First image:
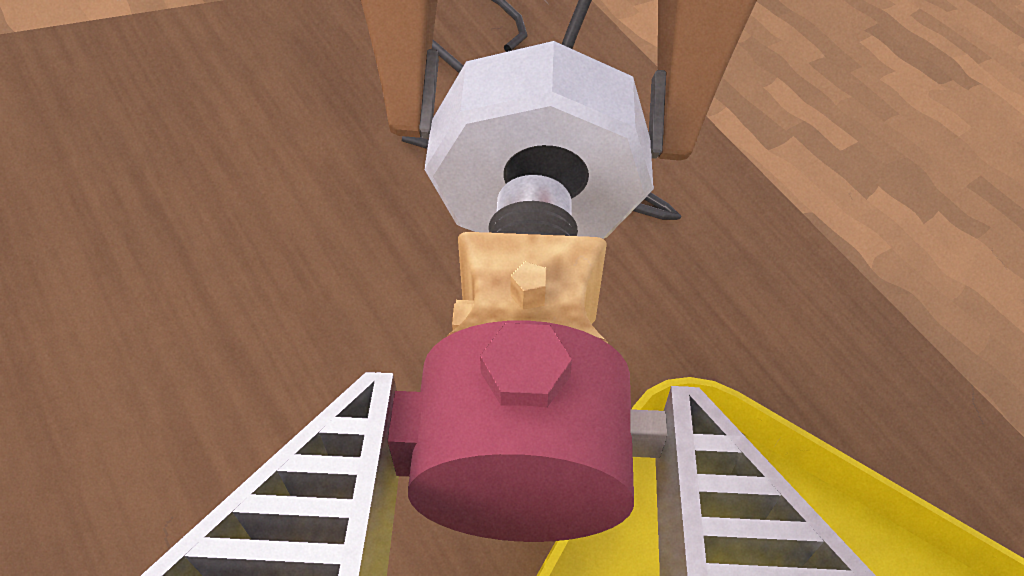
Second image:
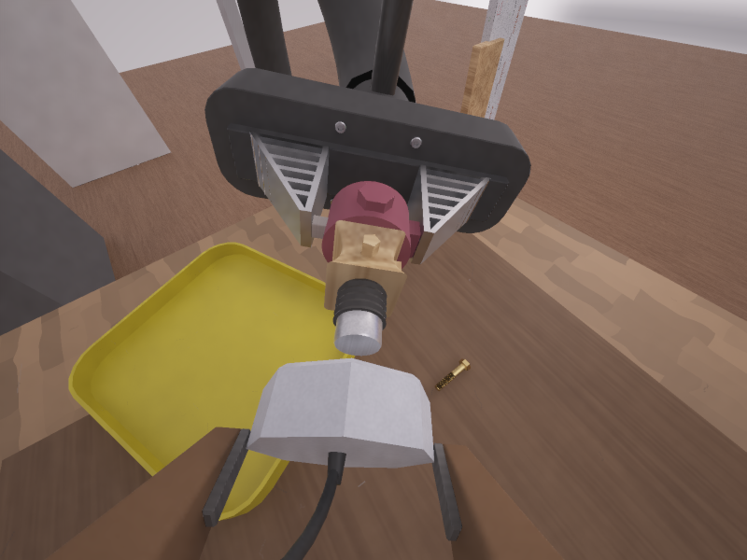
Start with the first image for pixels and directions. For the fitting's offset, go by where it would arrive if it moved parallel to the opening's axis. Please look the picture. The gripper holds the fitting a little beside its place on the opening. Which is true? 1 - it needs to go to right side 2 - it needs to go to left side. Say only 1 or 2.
1
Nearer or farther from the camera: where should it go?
farther
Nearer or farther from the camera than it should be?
nearer
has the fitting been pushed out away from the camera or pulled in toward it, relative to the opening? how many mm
pulled in toward the camera, 4.3 mm
